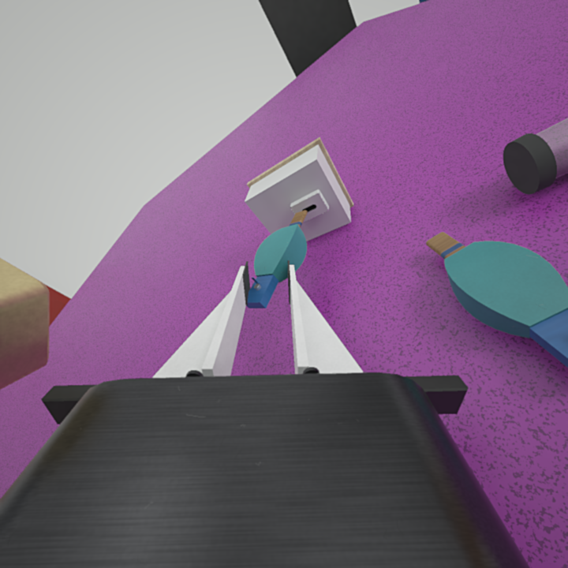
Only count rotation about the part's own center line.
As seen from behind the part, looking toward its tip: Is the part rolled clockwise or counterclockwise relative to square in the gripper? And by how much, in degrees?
34.2° counterclockwise
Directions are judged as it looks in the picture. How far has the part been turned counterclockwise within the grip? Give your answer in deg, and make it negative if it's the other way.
34.2
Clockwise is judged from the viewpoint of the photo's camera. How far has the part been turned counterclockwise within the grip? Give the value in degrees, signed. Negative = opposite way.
34.2
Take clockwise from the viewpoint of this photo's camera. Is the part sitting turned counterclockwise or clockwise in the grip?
Counterclockwise
